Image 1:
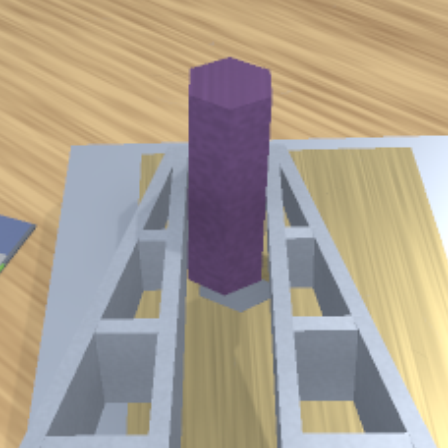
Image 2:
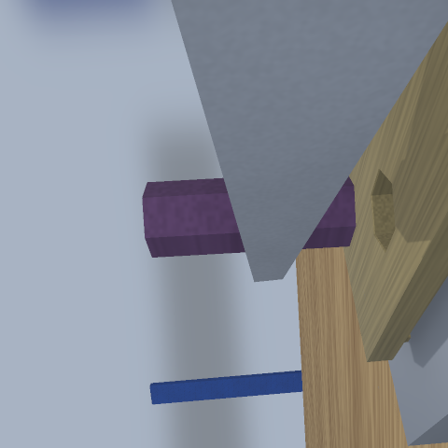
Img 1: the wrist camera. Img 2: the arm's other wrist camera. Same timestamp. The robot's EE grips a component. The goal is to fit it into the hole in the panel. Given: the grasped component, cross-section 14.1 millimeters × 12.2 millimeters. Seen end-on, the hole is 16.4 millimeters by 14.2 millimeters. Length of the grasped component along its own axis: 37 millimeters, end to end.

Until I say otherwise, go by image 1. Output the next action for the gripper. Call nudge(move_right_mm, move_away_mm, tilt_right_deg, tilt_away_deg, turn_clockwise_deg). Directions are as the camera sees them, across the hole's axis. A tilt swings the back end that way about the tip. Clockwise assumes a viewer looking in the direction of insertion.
nudge(2.5, 5.4, -2, 0, -2)
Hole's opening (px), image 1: (238, 276)
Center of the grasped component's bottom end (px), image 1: (224, 264)
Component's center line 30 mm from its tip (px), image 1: (229, 121)
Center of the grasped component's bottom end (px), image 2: (347, 208)
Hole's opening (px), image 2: (382, 210)
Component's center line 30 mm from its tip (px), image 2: (187, 217)
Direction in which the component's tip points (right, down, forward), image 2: [1.00, -0.06, 0.00]
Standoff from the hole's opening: 8.2 mm
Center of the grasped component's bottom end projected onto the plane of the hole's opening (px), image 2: (391, 205)
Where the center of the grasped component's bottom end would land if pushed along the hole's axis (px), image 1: (224, 299)
